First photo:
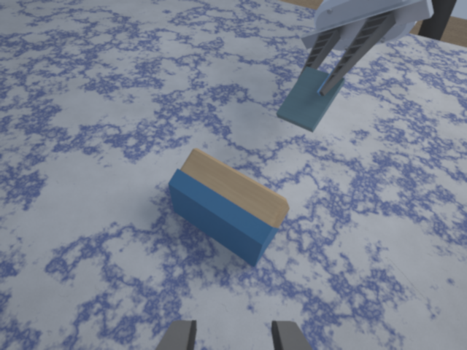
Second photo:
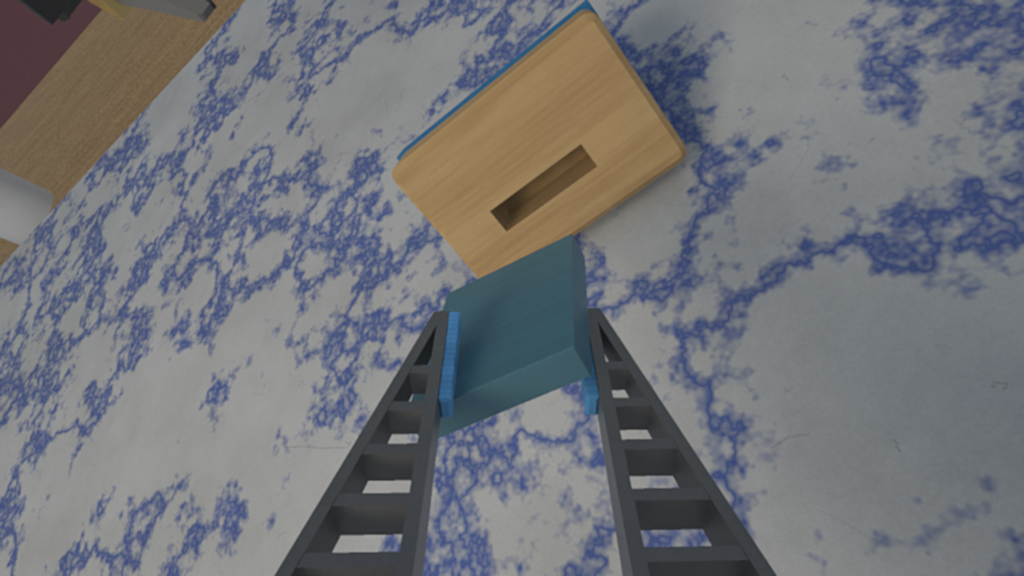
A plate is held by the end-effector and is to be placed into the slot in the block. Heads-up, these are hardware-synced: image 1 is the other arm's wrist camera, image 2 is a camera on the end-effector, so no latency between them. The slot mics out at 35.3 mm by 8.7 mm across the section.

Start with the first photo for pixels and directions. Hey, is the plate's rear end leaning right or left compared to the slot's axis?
right
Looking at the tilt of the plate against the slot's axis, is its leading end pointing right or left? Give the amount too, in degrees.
left, 2°
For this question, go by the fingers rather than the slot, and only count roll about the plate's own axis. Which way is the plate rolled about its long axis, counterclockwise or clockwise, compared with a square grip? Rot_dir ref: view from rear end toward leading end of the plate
counterclockwise
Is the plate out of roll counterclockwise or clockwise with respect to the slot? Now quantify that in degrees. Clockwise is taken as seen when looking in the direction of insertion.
clockwise, 8°
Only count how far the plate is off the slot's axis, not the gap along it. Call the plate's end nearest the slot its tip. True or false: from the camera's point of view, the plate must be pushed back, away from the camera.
True
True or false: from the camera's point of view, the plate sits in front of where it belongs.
True
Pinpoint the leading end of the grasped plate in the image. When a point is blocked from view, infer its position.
(293, 122)
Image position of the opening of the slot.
(249, 181)
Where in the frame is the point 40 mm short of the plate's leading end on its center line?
(320, 81)
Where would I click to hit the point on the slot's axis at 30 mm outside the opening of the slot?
(269, 149)
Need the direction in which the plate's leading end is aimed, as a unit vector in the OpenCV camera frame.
[-0.55, 0.84, -0.05]
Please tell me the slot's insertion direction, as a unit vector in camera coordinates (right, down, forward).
[-0.52, 0.85, -0.06]
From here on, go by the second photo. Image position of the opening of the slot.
(542, 189)
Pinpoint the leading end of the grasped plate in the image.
(514, 274)
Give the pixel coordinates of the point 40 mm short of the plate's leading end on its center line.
(499, 373)
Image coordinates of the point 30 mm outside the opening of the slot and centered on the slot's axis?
(542, 222)
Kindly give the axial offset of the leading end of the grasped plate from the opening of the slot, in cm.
5.8 cm
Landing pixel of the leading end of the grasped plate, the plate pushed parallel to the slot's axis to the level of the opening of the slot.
(522, 197)
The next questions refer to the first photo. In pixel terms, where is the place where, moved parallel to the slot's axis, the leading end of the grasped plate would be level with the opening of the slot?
(256, 185)
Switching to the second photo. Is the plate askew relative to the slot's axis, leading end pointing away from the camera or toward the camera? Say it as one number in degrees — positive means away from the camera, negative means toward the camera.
-1
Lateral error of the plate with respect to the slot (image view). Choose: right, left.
Left
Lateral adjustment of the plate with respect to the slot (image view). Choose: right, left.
Right
